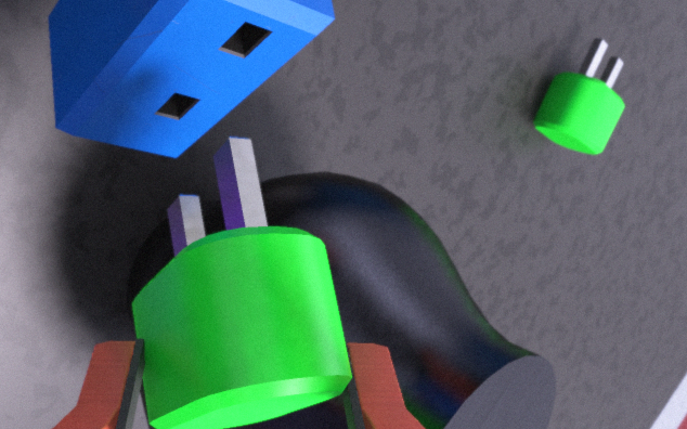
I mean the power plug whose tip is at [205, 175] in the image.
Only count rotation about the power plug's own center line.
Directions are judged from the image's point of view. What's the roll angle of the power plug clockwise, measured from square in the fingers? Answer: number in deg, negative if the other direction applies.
26
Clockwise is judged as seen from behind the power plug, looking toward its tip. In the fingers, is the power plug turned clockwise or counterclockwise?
Clockwise
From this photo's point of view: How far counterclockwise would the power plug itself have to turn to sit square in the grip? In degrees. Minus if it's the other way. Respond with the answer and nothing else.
26
